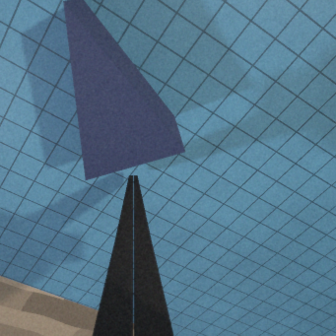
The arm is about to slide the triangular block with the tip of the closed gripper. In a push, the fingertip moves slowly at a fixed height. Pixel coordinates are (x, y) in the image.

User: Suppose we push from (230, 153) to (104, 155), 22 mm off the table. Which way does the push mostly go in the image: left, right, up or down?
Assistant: left

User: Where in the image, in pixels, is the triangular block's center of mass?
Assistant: (117, 103)

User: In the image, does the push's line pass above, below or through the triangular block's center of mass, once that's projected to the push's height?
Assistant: Below it

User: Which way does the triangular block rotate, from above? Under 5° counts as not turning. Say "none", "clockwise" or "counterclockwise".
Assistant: clockwise
